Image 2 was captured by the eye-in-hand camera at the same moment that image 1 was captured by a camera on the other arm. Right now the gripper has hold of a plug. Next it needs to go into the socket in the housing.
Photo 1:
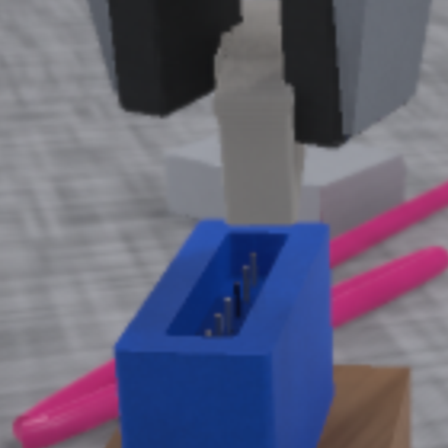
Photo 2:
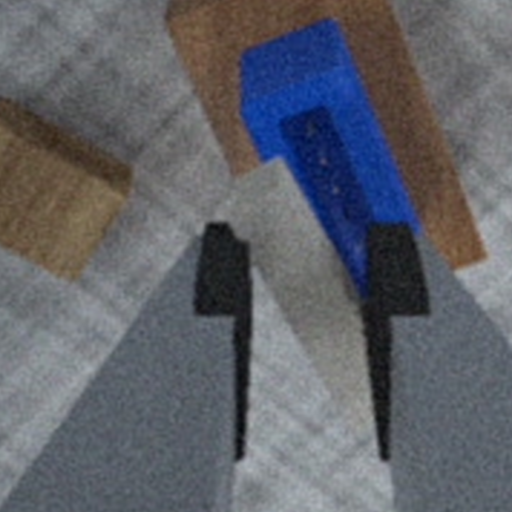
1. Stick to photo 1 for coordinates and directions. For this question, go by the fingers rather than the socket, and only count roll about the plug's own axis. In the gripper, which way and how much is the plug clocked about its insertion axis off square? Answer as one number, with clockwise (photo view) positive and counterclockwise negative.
-28°

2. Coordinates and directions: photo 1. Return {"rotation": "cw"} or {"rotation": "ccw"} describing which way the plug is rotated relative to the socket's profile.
{"rotation": "ccw"}

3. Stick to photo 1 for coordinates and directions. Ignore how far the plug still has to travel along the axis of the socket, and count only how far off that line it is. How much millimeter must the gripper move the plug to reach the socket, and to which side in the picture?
5.9 mm to the left

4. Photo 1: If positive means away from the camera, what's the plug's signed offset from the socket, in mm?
-1.4 mm

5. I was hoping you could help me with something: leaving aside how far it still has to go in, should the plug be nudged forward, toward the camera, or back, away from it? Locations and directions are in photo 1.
back

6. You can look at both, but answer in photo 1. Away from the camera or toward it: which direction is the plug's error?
Toward the camera.

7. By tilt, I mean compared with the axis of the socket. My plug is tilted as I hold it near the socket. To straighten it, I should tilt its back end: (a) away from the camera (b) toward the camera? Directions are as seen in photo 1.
a
